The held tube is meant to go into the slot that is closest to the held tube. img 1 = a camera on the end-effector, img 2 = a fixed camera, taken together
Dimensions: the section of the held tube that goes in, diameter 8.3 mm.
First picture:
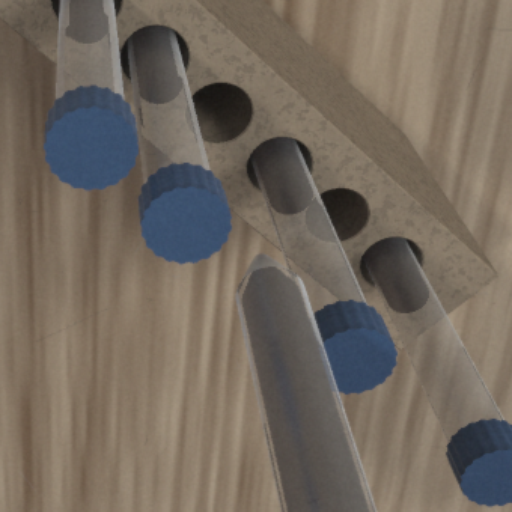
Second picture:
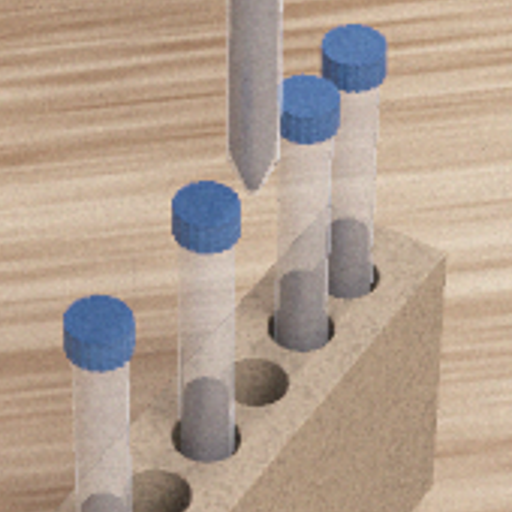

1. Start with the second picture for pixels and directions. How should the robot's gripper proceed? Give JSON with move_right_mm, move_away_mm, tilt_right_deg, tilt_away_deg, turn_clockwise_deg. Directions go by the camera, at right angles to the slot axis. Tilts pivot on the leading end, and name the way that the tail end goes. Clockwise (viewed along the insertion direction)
{"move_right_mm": 0.7, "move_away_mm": 0.1, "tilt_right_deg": 0, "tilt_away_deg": -1, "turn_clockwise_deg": 0}
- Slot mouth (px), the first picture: [218, 113]
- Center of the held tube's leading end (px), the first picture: [261, 260]
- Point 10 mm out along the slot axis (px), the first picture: [227, 141]
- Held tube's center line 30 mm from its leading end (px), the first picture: [306, 428]
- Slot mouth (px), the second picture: [254, 380]
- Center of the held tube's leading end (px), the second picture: [252, 191]
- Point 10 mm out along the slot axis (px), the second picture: [255, 337]
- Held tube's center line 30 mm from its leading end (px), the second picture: [253, 40]
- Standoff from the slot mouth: 41.8 mm
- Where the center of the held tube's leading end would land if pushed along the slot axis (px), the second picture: [250, 381]
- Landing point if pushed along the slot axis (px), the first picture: [218, 117]

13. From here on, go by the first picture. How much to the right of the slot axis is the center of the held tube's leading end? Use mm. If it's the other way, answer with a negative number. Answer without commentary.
-0.2

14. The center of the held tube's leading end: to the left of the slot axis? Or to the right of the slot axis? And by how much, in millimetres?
Left, 0.2 mm

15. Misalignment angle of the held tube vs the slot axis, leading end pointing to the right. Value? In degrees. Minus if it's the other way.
+1.0
